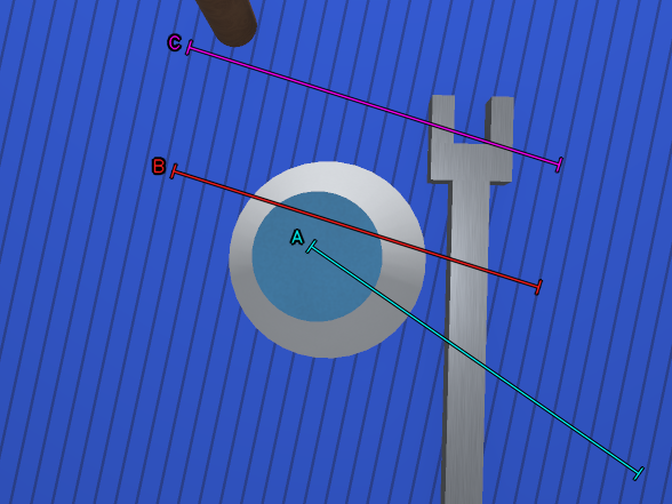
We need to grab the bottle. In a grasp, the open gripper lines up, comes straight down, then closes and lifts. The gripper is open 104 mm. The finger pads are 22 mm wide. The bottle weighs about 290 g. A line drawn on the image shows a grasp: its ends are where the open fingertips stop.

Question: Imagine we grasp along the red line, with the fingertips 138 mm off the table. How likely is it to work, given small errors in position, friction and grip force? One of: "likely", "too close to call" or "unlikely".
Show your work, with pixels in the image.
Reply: Open fingertips: [173, 171] and [538, 287]
Way in: clear.
The fingers overlap it by 26 mm from their tips.
Width at the pads: 28 mm
Once gripped, the pads press on it head-on.
Weight: about 290 g
Center of mass: [332, 261], 7 mm horizontally from the middle of where it's gripped
The pads can hold that.
Answer: likely
